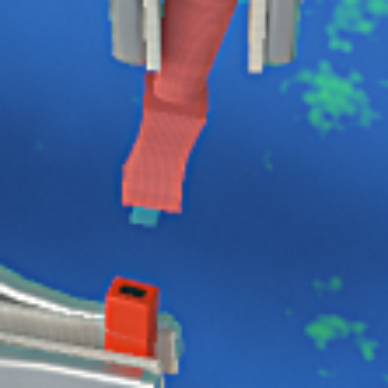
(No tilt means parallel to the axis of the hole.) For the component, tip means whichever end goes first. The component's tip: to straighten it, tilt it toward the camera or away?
Toward, by 3°.

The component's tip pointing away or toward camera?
away

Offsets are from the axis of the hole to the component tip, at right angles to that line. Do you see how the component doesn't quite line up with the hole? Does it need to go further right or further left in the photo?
It needs to go further left.

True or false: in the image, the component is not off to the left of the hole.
True

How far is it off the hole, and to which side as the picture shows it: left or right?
1.3 mm to the right

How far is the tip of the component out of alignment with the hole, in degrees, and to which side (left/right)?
9 degrees, left

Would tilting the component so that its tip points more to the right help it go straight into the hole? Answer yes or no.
yes
